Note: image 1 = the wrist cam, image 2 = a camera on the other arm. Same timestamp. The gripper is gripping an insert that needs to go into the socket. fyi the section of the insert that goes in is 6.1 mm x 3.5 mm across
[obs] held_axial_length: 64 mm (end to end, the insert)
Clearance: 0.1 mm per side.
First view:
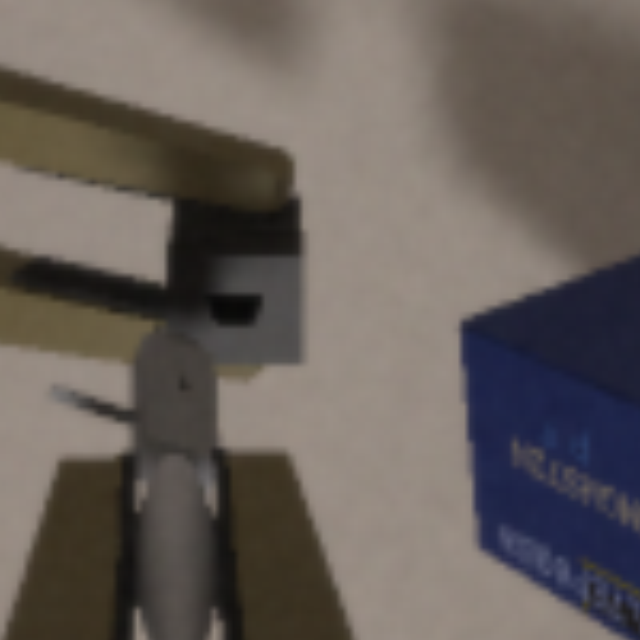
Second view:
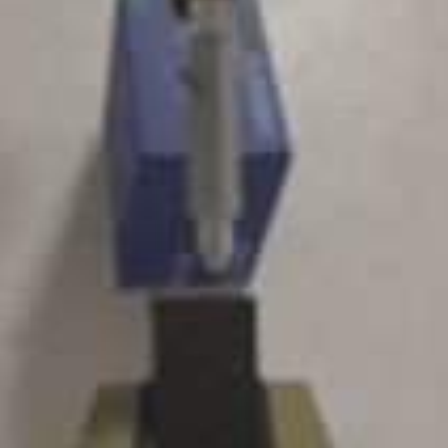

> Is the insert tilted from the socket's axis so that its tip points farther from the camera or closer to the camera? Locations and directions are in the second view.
closer
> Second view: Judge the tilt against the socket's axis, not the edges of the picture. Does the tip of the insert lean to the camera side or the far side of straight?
It leans to the camera side, by 3°.
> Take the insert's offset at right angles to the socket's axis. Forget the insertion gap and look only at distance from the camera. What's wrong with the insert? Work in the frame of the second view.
Too close to the camera.
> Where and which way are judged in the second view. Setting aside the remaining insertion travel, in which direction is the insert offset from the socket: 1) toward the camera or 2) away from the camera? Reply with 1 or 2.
1
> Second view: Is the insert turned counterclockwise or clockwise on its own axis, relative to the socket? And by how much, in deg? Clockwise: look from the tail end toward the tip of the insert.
Hard to tell from this view: probably between 27° clockwise and 3° counterclockwise. I'd look again from closer, or from another side.
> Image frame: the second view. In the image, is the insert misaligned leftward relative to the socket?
No
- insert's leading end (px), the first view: [172, 337]
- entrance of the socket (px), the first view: [235, 310]
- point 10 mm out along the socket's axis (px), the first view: [233, 343]
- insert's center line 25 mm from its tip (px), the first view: [174, 434]
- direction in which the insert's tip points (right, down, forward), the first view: [-0.06, -0.24, 0.97]
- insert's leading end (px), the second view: [217, 270]
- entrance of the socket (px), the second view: [200, 297]
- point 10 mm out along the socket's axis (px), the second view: [198, 226]
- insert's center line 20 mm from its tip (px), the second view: [212, 125]
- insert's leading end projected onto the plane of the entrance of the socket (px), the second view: [217, 298]
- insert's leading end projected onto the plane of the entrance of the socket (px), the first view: [174, 324]
